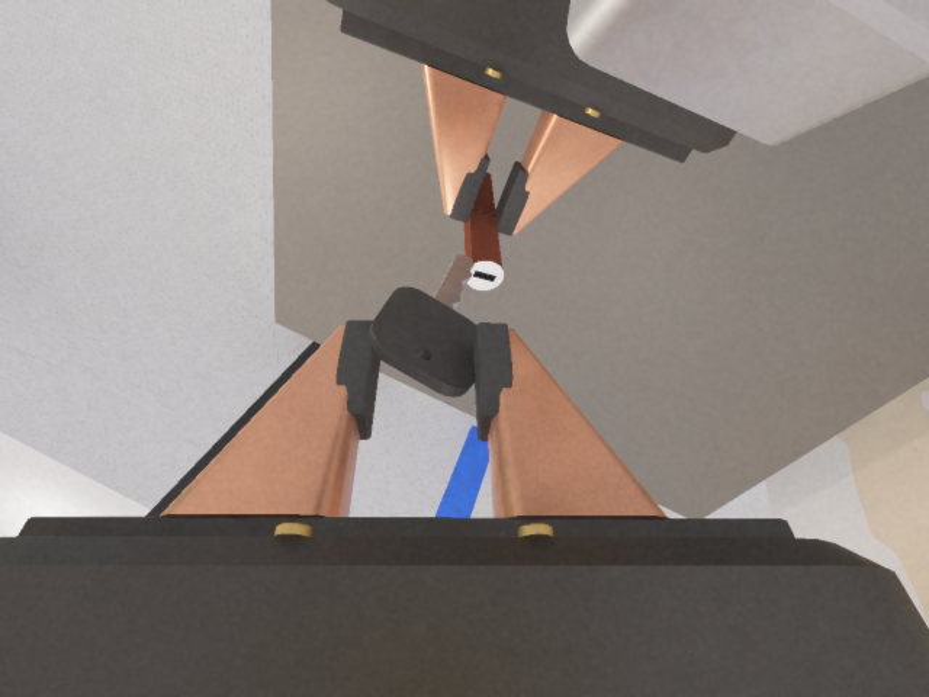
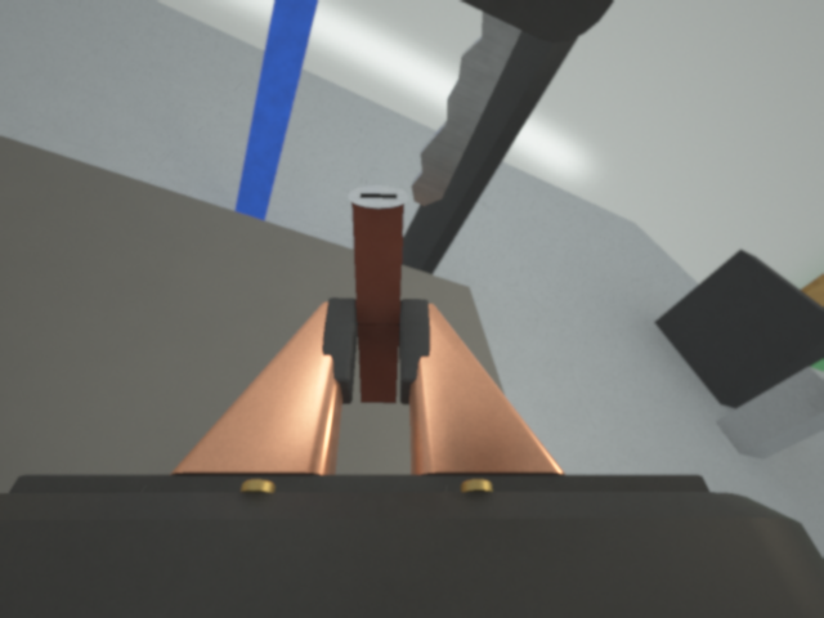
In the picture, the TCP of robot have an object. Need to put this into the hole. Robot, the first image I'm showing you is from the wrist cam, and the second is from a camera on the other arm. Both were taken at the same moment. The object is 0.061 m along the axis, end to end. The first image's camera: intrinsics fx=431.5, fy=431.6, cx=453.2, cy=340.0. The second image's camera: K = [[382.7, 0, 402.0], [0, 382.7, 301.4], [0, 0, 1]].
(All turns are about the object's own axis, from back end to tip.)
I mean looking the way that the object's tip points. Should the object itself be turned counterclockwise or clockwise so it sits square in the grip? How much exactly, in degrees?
counterclockwise, 27.0 deg
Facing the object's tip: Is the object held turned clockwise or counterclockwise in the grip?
counterclockwise
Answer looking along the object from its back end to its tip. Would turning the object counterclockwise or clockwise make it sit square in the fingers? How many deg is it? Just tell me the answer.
counterclockwise, 27.0 deg
